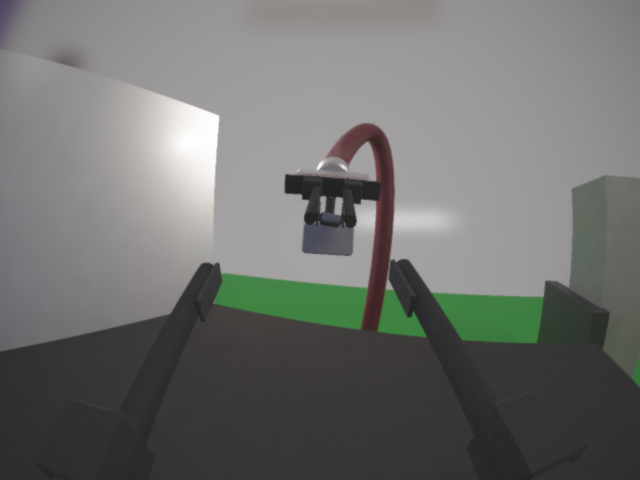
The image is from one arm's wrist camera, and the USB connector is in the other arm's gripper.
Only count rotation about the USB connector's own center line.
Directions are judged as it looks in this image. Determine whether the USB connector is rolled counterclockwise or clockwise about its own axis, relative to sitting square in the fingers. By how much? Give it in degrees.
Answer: clockwise, 6°
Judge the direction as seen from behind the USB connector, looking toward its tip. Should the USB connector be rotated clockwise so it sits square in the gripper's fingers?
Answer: yes
